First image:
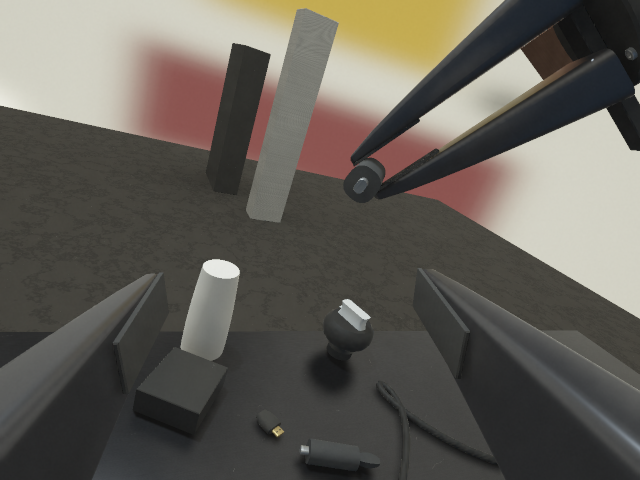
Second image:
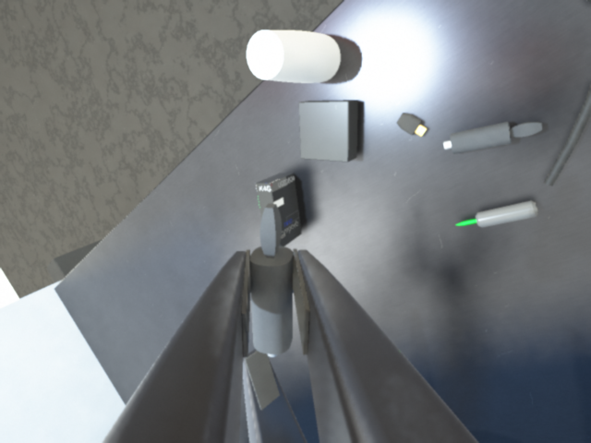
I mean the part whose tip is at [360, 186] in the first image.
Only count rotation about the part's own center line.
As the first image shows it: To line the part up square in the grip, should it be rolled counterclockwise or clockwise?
clockwise
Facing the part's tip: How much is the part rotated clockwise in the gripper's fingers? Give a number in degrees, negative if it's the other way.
-17
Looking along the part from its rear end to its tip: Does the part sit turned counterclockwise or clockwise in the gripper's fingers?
clockwise
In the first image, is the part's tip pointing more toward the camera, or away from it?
toward
